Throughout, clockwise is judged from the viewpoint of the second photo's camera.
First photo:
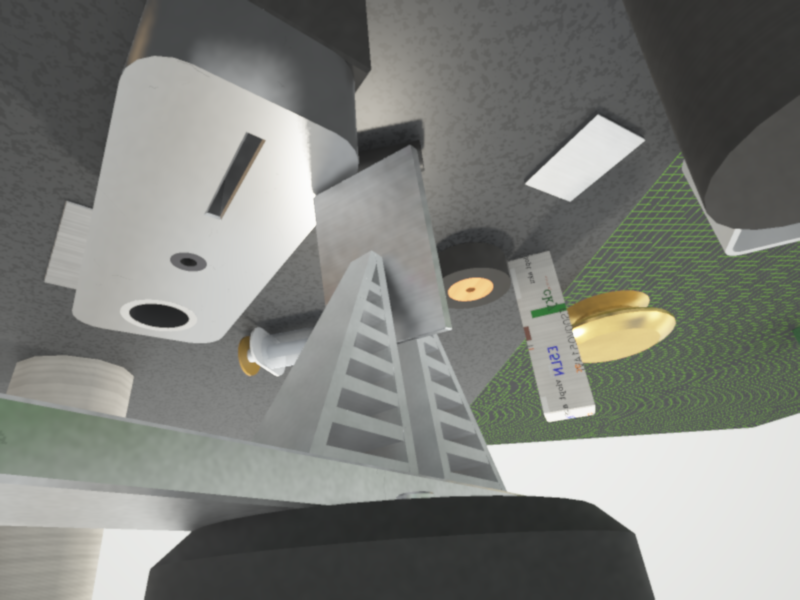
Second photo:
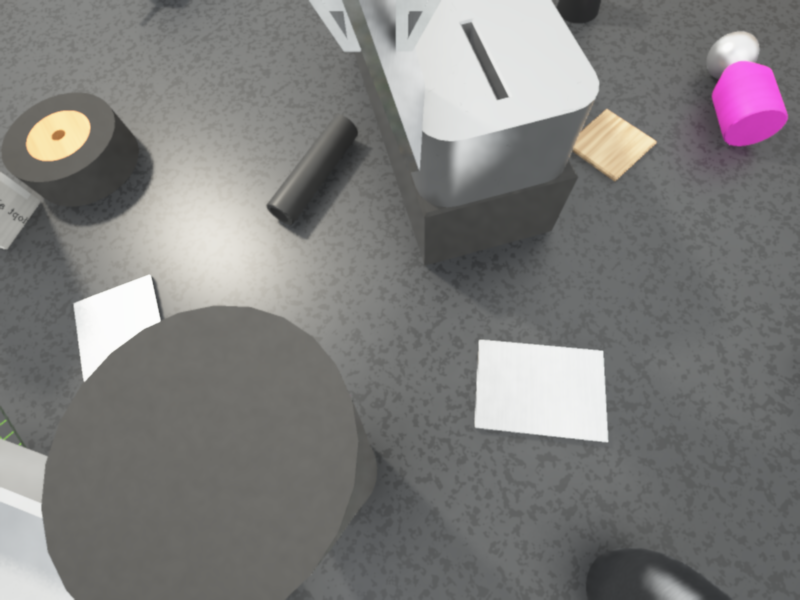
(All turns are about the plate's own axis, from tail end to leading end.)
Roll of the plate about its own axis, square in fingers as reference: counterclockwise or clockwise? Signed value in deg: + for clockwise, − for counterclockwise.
4

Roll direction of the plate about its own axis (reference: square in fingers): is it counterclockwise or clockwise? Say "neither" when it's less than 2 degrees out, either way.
clockwise

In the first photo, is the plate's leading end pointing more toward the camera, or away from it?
away
